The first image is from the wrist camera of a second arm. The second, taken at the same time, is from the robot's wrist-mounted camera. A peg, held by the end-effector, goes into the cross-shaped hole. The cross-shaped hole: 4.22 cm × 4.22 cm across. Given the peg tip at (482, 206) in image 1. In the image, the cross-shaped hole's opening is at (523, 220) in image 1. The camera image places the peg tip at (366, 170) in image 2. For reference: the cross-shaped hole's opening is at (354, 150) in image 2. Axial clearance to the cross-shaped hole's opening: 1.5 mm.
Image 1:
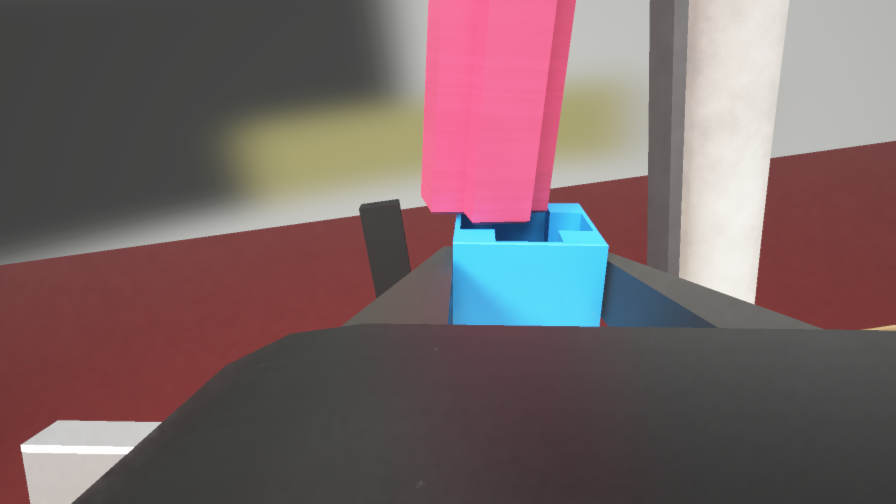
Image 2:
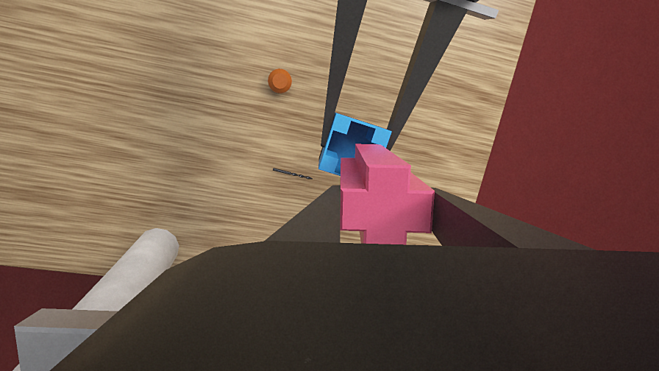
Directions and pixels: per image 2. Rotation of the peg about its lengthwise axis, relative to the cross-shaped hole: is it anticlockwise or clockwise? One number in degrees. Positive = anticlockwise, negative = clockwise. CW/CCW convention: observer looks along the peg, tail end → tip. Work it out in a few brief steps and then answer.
Across its tip, its midline runs from (342, 169) to (391, 171)
Matched to the cross-shaped hole, that would run from (343, 162) to (390, 177)
So it's rolled about 16° anticlockwise
=> 16

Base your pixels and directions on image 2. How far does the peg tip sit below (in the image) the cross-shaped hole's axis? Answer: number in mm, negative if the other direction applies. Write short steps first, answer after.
Tip at (366, 170), cross-shaped hole at (354, 150)
Gap along the axis ≈ 1.5 mm
Pushed straight in, it lands at (366, 170)
Its miss has a component of 19.6 px toward the bottom of the picture
Scale that way ≈ 1.26 px/mm
Offset = 19.6 / 1.26 = 15.6 mm
=> 15.6

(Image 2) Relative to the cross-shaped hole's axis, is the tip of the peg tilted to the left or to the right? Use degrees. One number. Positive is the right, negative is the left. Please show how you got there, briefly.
Tip at (366, 170)
50 mm back along its center line: (371, 181)
If it were straight, that would be at (376, 183)
The difference has a component of 4.1 px to the left
At about 1.52 px/mm, that's 4.1 / 1.52 = 2.7 mm
Its tail end leans asin(2.7 / 50) = 3° that way, so its tip points to the right
=> 3

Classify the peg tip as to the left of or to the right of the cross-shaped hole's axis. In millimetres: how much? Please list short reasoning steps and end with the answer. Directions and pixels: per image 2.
Tip at (366, 170), cross-shaped hole at (354, 150)
Gap along the axis ≈ 1.5 mm
Pushed straight in, it lands at (366, 170)
Its miss has a component of 12.0 px to the right
Scale that way ≈ 1.27 px/mm
Offset = 12.0 / 1.27 = 9.4 mm
=> 9.4 mm right

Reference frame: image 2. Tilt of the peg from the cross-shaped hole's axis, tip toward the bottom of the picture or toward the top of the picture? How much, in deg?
2° down

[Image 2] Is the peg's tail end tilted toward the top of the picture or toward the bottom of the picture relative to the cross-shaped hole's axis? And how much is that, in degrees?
2° up
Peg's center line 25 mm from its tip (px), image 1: (488, 135)
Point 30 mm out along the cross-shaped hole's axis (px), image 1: (528, 129)
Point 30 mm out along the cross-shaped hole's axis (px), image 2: (358, 155)
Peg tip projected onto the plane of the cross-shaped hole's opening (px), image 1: (482, 210)
